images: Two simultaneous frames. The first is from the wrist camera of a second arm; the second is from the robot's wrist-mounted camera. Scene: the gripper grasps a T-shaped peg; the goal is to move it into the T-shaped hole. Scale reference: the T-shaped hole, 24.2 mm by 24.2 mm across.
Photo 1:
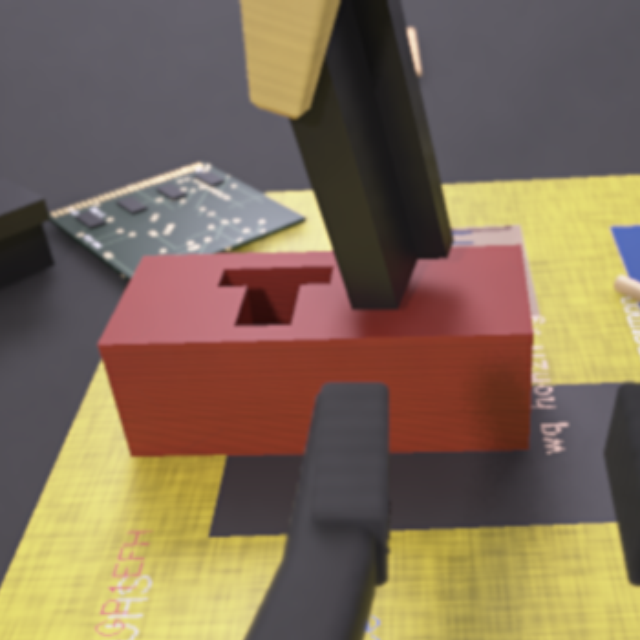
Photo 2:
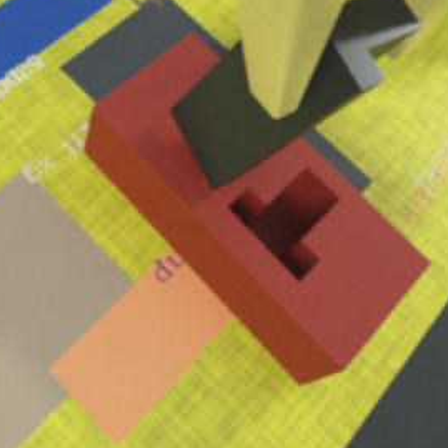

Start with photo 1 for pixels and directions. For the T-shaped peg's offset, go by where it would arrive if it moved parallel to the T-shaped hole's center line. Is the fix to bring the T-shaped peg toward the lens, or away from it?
Away from the lens, 3.3 mm.
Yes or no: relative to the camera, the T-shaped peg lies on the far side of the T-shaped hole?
No
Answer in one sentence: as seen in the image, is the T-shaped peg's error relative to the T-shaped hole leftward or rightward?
Its error is rightward.
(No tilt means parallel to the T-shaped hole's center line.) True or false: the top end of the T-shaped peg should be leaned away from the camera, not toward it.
True
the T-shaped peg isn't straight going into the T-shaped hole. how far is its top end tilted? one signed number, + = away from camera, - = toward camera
-5°
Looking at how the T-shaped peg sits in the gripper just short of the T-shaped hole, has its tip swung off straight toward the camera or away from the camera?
Its tip has swung 5° away from the camera.
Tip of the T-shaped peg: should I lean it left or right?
Left.
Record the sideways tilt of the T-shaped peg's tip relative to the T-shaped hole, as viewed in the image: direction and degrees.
Right, 11°
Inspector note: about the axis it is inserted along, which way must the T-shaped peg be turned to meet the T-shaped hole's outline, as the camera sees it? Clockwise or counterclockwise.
counterclockwise
